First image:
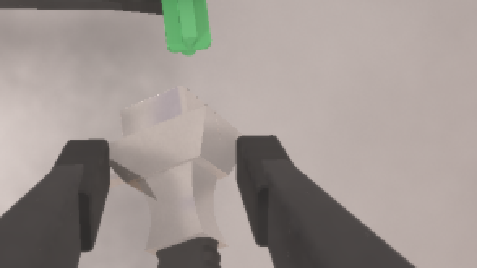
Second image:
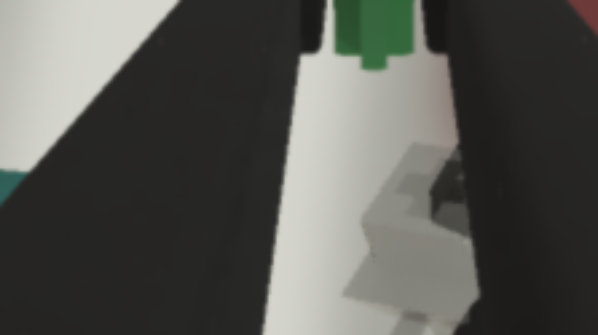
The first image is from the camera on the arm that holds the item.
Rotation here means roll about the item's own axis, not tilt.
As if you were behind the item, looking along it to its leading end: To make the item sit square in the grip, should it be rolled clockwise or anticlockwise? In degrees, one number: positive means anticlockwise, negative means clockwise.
-30
